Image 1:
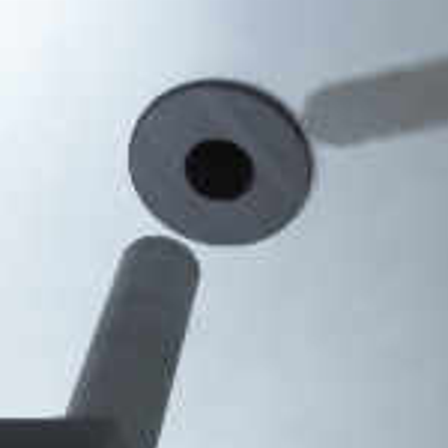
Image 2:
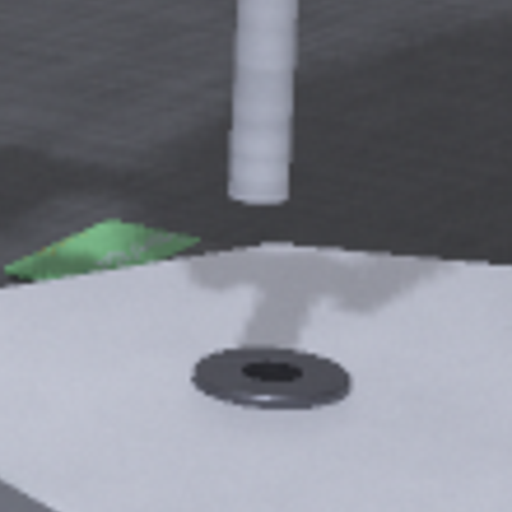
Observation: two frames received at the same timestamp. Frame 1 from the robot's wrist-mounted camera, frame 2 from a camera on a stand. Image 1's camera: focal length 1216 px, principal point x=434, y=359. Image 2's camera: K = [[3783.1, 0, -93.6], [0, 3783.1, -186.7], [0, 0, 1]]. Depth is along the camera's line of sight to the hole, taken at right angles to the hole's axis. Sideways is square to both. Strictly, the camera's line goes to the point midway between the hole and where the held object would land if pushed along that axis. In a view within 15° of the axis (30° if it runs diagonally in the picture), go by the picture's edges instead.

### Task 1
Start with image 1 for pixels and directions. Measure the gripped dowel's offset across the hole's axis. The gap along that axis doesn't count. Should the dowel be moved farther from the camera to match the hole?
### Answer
Yes
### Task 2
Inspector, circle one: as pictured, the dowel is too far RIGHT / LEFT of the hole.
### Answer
Left
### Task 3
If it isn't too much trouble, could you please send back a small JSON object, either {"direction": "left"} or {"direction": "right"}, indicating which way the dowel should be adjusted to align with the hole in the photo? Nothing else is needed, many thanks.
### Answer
{"direction": "right"}
